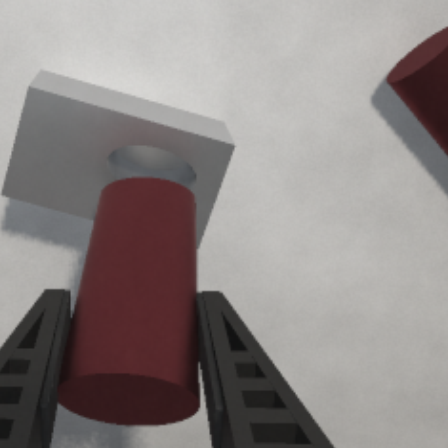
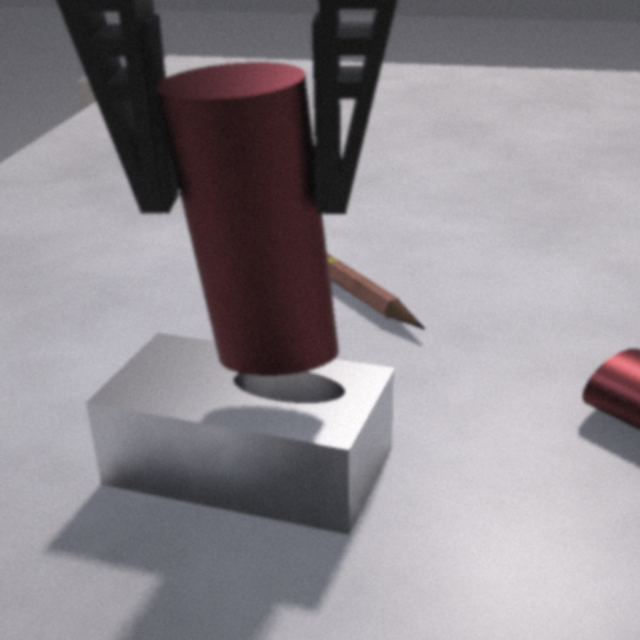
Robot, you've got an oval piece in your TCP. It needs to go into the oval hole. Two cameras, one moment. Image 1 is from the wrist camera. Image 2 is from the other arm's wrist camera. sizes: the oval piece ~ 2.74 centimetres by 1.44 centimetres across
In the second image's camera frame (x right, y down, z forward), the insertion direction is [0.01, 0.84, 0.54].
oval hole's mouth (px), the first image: (152, 170)
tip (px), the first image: (147, 198)
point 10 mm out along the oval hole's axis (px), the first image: (152, 184)
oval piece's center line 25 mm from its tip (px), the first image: (141, 257)
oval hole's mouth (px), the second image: (288, 385)
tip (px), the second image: (278, 354)
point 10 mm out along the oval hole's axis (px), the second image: (287, 347)
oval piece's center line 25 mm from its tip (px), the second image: (262, 262)
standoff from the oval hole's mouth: 0.0105 m
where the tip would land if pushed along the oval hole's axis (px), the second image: (280, 394)
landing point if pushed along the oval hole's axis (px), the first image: (146, 183)
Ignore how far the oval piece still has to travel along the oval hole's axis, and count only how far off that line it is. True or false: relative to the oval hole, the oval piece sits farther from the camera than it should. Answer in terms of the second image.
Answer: False
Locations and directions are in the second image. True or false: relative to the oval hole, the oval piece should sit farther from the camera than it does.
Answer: True
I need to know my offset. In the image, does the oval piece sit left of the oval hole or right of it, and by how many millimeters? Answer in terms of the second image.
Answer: Left of it, 1.9 mm
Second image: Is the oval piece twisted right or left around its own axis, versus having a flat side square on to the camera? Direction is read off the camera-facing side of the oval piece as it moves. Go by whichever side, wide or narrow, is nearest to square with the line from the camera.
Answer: left
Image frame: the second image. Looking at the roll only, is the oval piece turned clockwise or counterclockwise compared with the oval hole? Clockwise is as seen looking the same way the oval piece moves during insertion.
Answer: counterclockwise
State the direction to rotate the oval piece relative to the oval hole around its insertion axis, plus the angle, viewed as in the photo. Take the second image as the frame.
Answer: clockwise, 16°
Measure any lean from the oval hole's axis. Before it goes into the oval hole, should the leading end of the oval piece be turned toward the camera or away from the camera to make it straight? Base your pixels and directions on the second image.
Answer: toward
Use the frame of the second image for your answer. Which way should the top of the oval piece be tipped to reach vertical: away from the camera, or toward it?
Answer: away
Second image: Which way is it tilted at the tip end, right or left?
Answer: right
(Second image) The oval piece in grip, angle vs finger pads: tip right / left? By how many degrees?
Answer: 4° right
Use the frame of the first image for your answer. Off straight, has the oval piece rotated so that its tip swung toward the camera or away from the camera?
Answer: Toward the camera
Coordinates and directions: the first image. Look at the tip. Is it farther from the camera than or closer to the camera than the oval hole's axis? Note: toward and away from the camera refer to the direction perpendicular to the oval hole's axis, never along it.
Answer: farther
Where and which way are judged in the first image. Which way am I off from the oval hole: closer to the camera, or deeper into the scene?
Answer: Deeper into the scene.
